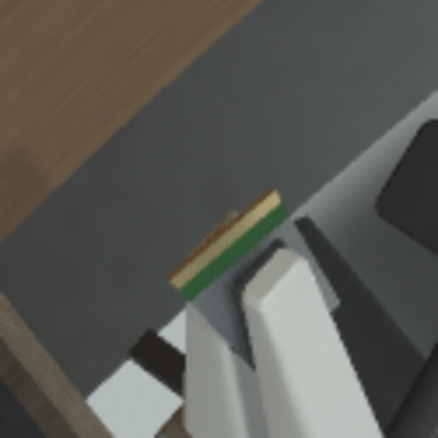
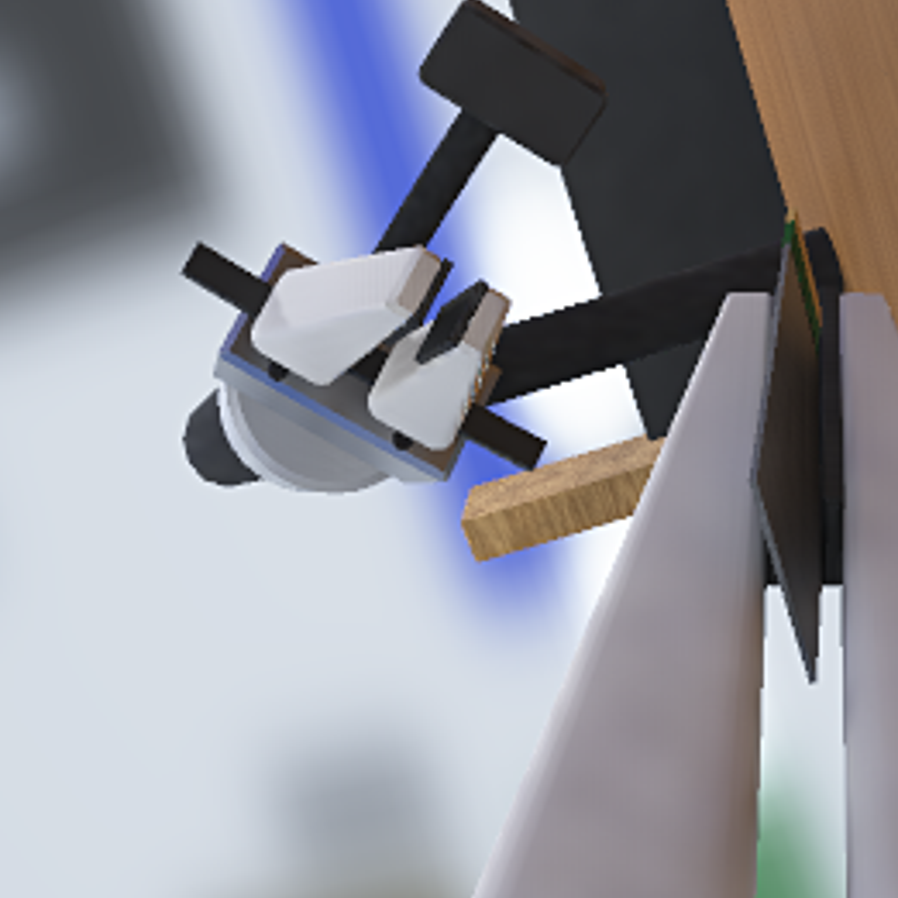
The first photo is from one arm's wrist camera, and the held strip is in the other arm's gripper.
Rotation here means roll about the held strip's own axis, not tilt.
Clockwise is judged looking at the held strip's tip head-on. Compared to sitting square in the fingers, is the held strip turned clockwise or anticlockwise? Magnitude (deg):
12.8° clockwise

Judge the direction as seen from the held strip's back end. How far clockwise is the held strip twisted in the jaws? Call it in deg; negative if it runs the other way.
-12.8

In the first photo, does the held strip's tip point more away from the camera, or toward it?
toward

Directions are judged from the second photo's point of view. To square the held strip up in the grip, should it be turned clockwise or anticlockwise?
clockwise
